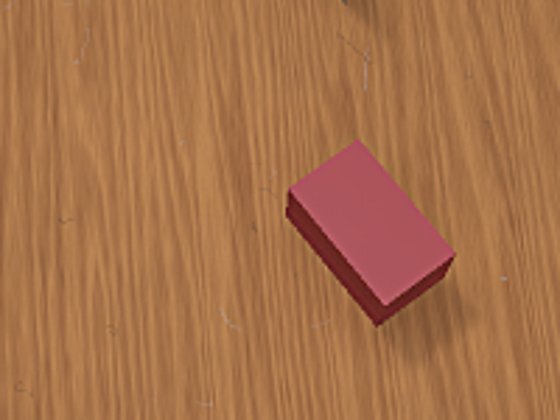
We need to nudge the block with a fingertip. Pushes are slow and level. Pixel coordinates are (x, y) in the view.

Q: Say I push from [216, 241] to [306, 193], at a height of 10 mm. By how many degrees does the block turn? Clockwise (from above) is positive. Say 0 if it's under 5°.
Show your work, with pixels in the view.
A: In the view, it goes mostly right.
The center of mass is at [367, 234].
The push's line passes above the center of mass.
Pushing right, above the center of mass, turns it clockwise.
Answer: 20
